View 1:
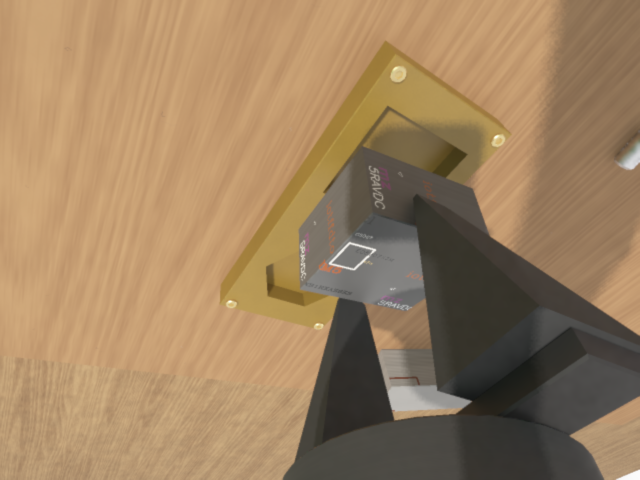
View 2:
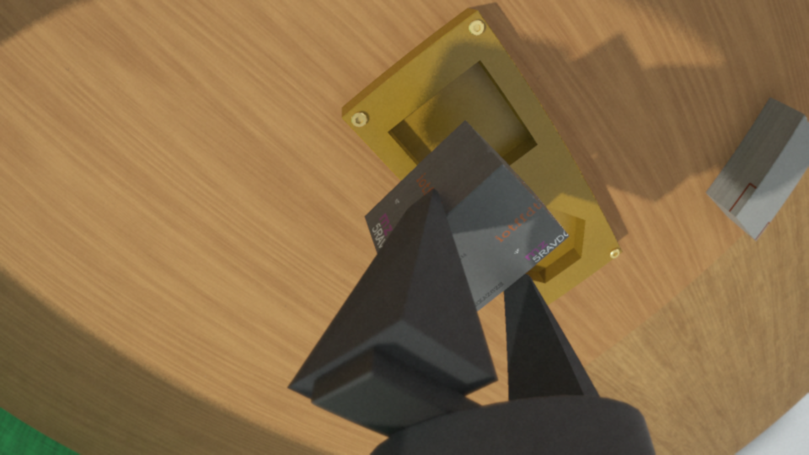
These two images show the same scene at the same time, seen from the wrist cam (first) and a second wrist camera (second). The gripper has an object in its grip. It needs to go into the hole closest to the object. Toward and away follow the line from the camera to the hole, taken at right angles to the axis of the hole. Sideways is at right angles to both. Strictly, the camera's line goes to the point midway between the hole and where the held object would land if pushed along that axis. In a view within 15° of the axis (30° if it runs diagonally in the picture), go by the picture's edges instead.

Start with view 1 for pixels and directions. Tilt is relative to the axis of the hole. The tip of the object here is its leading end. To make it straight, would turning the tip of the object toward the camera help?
No

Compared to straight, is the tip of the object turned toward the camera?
Yes

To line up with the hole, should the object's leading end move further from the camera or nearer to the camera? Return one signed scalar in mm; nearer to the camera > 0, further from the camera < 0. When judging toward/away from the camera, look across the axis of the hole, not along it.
-15

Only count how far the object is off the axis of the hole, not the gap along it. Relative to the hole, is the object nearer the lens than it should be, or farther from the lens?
Nearer

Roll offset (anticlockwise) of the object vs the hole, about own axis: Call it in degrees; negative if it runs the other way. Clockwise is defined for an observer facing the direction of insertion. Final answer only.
6

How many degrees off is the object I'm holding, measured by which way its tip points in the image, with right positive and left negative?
9°

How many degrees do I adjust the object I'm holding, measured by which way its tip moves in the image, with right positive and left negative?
-9°
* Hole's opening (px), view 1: [394, 173]
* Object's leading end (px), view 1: [381, 209]
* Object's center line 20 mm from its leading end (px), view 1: [388, 248]
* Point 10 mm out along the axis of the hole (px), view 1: [400, 185]
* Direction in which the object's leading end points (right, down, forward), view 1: [-0.05, -0.81, 0.58]
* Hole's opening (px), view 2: [466, 137]
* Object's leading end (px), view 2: [454, 202]
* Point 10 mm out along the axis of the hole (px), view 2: [472, 145]
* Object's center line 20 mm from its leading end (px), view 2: [473, 234]
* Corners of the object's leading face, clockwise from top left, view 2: [364, 215], [464, 119], [532, 190], [445, 266]
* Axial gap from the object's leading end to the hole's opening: 37 mm
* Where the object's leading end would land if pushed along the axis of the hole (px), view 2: [436, 165]
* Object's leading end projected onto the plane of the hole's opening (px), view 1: [362, 161]

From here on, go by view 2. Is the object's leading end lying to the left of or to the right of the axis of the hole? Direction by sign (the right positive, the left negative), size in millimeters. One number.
-19

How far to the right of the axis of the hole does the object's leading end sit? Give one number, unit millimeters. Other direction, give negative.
-19

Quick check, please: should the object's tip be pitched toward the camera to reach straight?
No

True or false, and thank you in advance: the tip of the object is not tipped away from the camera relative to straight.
True

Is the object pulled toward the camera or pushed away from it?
pushed

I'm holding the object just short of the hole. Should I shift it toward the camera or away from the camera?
I should shift it toward the camera.

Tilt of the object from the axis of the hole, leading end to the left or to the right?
Left

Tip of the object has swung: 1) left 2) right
1
